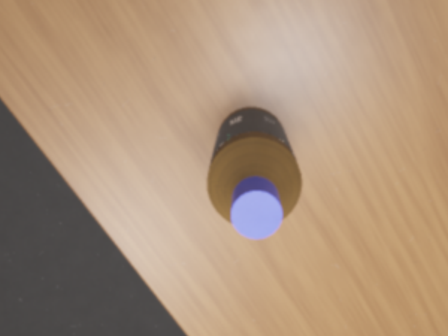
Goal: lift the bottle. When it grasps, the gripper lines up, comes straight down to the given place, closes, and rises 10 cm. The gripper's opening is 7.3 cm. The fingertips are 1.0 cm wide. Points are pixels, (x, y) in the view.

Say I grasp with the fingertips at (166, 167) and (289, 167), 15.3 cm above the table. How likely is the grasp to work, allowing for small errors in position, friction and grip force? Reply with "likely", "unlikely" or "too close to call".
unlikely
